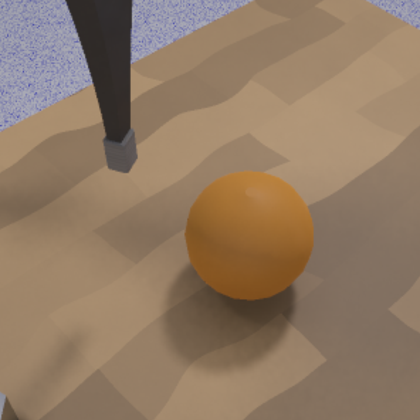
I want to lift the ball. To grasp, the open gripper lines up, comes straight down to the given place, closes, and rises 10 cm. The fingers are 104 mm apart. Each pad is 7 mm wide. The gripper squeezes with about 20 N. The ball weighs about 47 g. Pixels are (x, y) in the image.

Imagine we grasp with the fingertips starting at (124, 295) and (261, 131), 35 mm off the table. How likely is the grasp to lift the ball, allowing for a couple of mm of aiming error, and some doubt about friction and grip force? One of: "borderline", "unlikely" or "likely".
unlikely
